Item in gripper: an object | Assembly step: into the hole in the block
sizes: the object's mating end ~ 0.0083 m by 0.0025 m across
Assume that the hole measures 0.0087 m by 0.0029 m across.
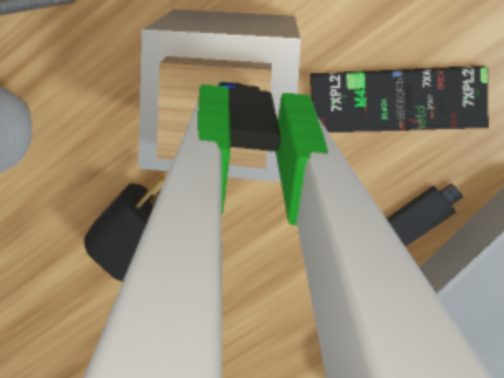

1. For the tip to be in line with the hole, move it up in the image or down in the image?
down
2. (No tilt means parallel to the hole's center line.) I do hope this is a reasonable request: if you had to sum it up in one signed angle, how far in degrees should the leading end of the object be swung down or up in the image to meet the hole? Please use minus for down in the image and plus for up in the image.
-8°
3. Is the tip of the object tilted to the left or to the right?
The tip is tilted to the left.
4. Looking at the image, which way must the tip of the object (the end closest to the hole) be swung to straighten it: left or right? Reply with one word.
right
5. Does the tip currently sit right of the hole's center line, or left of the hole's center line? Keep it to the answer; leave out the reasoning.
right
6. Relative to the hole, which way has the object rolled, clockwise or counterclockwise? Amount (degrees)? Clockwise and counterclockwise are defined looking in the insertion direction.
clockwise, 4°
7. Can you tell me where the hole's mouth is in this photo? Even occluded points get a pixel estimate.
(230, 87)
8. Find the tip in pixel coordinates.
(247, 88)
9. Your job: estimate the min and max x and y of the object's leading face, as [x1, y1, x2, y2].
[235, 83, 259, 92]
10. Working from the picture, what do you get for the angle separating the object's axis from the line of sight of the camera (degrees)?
22°
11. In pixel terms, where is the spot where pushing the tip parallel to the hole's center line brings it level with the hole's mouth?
(248, 85)
